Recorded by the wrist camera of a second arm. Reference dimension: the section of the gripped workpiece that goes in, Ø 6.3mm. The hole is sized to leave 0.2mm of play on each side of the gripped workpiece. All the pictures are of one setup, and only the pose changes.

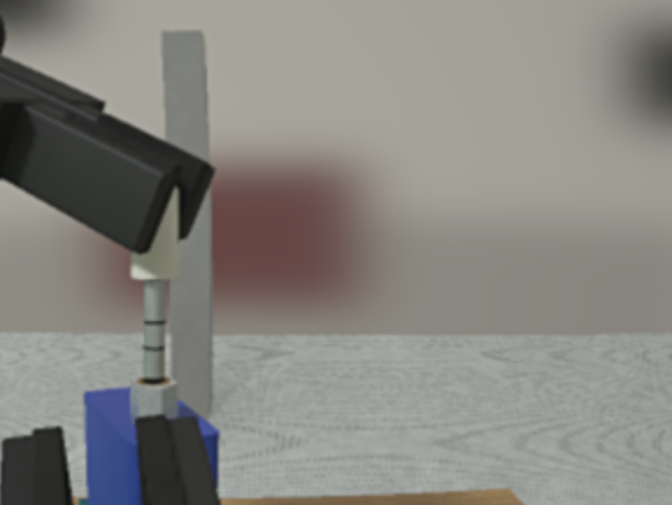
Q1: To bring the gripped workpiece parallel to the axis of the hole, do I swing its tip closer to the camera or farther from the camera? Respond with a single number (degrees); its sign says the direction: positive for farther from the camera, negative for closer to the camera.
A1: 1

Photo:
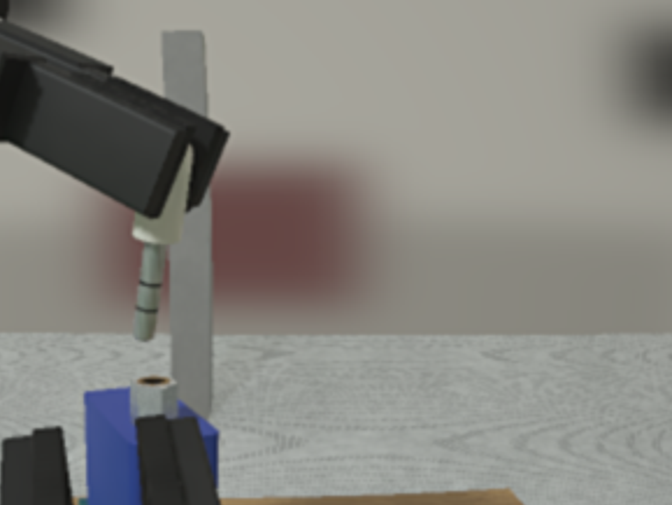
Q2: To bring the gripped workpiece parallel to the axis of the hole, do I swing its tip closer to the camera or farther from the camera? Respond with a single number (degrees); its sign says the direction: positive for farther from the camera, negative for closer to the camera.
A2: -9

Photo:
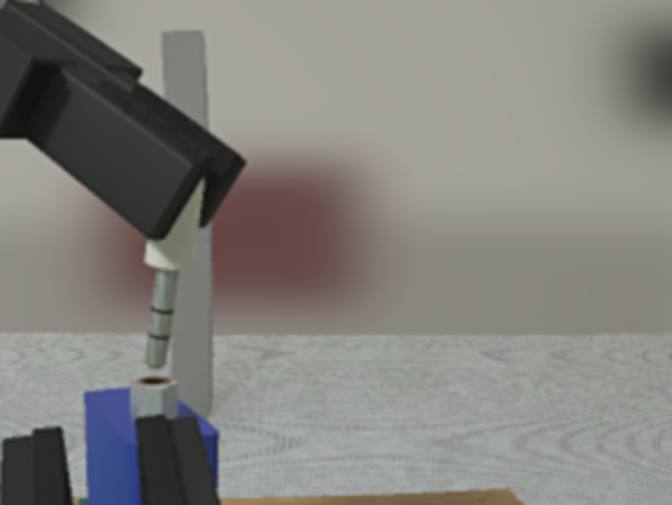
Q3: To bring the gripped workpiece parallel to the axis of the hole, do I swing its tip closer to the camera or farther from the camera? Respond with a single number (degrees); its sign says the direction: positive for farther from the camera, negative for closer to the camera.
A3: -5

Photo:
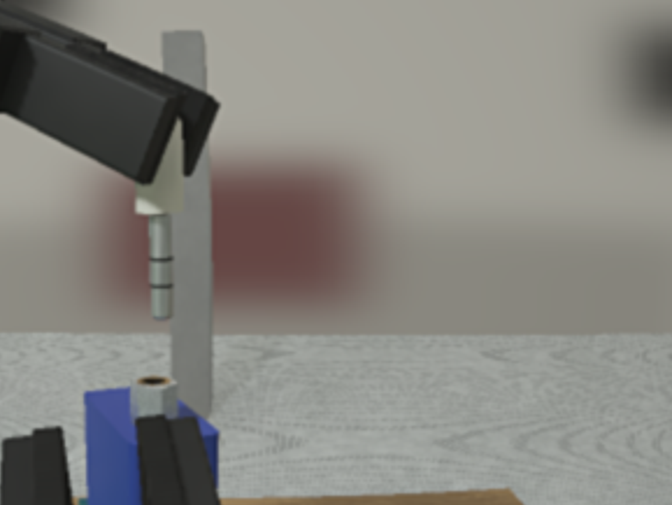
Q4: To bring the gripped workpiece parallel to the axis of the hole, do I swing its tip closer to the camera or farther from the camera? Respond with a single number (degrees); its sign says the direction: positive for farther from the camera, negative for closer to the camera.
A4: 0
